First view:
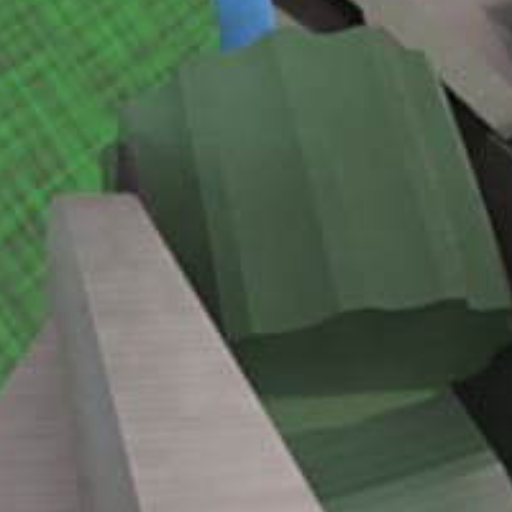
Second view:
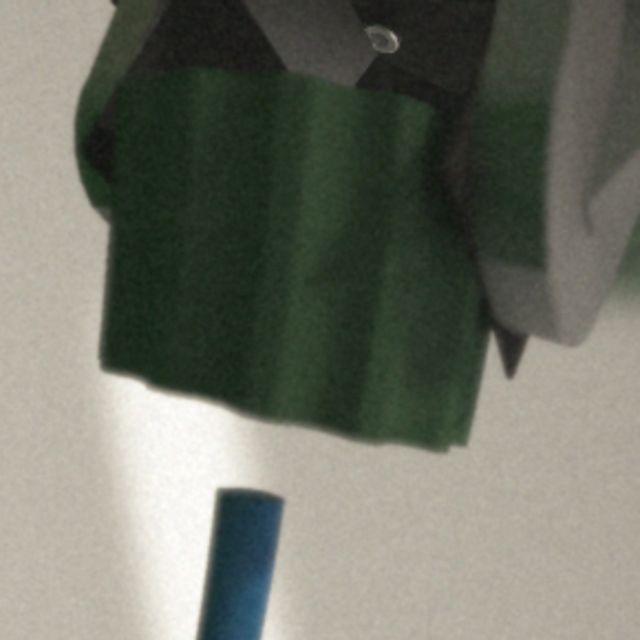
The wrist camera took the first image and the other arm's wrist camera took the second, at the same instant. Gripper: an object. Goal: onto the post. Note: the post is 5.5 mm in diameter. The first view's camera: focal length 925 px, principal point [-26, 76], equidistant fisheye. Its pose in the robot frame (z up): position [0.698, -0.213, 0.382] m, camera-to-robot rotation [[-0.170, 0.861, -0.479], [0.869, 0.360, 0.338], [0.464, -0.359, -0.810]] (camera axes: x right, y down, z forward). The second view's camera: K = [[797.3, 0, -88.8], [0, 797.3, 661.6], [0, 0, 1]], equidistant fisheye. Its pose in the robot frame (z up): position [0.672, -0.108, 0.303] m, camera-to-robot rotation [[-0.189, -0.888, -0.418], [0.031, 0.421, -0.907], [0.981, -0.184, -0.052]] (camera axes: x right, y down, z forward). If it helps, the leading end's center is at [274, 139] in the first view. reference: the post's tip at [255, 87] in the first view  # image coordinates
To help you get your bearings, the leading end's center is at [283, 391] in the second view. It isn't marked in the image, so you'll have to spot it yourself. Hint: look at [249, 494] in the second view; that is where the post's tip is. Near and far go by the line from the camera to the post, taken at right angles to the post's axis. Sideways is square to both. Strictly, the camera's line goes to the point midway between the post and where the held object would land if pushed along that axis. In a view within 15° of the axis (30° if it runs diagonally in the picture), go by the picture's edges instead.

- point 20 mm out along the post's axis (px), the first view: [279, 285]
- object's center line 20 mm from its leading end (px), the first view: [324, 366]
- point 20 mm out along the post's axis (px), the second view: [271, 232]
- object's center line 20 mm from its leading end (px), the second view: [314, 138]
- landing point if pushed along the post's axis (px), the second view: [271, 492]
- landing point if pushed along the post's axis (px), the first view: [263, 65]

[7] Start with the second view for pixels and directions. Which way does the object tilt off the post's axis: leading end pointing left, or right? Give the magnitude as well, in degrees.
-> left, 4°

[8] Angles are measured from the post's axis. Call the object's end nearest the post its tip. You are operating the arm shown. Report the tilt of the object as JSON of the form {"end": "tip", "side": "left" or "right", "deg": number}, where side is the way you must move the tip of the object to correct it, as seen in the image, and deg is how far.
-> {"end": "tip", "side": "right", "deg": 4}

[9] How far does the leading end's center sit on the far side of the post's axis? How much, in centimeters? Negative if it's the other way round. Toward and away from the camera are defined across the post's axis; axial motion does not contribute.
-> 0.26

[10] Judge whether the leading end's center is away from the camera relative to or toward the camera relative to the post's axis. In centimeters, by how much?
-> away, 0.26 cm

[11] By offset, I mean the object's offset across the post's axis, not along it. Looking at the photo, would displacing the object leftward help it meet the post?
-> Yes

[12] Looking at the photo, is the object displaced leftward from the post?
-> No

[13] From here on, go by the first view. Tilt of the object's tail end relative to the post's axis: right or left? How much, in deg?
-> right, 5°

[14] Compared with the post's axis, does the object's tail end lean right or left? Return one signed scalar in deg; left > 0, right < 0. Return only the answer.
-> -5

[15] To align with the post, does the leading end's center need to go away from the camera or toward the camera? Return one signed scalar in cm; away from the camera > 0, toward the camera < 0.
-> 0.29

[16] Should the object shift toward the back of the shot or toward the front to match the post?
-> Toward the back
